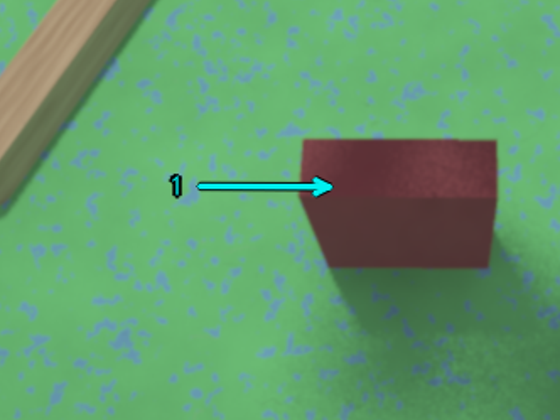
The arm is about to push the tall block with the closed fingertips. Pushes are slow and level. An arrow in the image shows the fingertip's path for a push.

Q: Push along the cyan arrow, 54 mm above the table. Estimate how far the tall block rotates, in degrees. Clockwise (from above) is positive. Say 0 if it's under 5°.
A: 0
